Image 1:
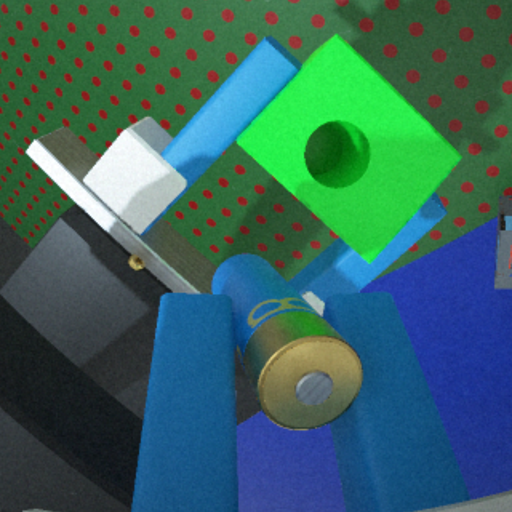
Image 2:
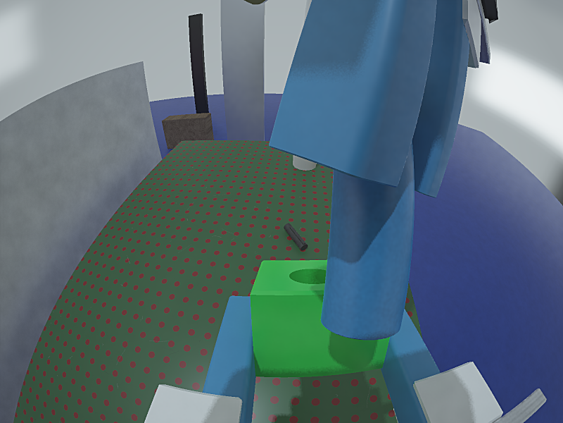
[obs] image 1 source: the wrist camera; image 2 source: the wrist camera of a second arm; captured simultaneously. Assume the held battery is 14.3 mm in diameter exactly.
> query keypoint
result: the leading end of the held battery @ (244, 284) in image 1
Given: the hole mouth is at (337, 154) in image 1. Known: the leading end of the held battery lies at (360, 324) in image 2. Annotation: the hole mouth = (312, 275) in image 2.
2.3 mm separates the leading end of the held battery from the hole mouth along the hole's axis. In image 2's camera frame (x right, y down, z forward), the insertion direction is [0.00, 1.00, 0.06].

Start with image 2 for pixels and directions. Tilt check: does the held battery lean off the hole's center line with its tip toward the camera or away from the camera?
Toward

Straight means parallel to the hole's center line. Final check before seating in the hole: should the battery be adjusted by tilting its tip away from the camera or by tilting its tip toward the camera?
It should be adjusted by tilting its tip 8.2° away from the camera.

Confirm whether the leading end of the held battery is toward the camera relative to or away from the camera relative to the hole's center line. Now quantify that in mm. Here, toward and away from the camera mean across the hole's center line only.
Toward, 32.9 mm
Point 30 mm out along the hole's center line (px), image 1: (375, 166)
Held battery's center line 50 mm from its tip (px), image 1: (312, 386)
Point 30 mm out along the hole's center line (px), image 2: (314, 179)
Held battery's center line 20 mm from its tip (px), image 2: (372, 210)
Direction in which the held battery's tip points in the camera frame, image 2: [-0.08, 0.99, -0.07]
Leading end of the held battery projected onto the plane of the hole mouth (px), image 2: (358, 334)
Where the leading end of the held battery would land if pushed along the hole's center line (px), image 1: (243, 281)

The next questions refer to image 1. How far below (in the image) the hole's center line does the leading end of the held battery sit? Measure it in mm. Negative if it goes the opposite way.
28.3

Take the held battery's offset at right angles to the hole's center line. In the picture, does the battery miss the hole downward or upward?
It misses downward in the picture.

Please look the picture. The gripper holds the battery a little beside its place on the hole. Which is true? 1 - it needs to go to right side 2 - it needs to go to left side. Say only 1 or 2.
1

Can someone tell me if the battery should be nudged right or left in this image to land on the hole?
It should be nudged right.
